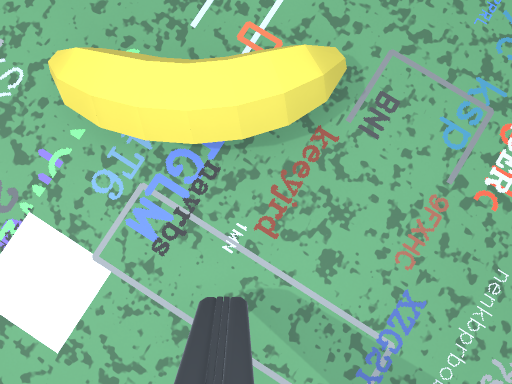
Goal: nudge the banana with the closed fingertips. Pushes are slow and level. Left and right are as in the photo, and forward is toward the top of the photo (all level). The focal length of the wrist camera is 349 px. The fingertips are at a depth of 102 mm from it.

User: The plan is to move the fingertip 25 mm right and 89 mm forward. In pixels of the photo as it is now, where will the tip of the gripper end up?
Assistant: (304, 11)

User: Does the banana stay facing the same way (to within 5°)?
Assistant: No
